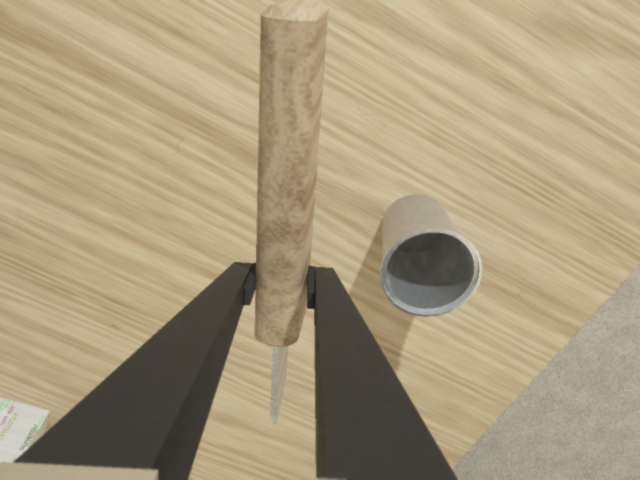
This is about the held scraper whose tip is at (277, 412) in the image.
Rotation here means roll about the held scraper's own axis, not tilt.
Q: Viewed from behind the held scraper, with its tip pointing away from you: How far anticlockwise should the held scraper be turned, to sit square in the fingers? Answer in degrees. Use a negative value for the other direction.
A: 7

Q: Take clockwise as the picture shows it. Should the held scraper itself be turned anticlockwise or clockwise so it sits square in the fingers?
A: Anticlockwise

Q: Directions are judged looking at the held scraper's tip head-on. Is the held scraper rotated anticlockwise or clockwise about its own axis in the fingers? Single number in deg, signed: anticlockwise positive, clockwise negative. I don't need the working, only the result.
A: 7
